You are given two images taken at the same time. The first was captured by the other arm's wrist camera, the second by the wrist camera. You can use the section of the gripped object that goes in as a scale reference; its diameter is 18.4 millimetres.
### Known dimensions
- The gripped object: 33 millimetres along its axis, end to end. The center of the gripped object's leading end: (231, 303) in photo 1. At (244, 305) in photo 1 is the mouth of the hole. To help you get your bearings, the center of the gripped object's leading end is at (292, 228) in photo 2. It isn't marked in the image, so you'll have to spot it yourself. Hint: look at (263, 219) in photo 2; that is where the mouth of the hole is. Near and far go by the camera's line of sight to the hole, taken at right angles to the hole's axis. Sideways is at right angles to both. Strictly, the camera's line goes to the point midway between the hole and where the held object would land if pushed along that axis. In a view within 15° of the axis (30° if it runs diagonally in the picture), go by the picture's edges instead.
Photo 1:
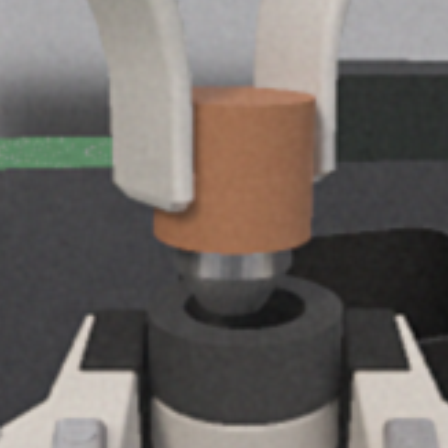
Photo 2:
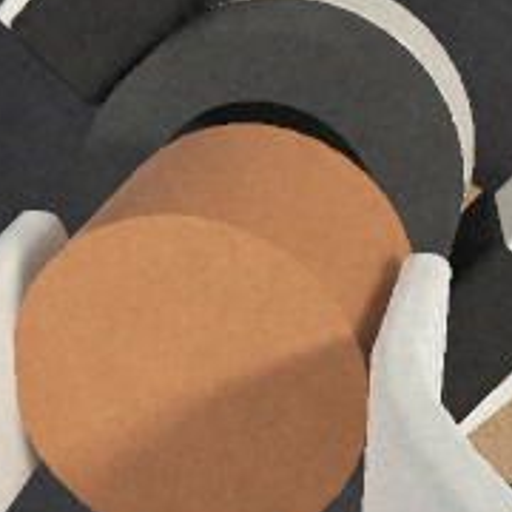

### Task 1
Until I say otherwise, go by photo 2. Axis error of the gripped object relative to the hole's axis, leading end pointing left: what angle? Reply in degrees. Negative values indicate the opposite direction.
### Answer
-1

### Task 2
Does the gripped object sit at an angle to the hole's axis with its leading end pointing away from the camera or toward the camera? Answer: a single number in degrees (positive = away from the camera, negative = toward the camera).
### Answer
-1

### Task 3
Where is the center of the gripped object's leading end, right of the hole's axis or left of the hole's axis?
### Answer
right
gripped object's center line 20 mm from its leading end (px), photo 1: (233, 179)
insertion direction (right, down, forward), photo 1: [0.00, 0.96, 0.29]
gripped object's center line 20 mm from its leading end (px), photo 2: (234, 319)
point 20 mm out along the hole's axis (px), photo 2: (211, 306)
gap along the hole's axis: 0.8 mm
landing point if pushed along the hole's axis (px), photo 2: (294, 225)
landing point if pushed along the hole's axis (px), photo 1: (231, 308)

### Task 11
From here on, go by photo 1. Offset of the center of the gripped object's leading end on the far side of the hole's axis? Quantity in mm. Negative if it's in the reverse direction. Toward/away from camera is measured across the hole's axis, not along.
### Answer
-1.5

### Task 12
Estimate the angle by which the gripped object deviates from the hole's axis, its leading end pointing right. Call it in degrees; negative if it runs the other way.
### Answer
-1
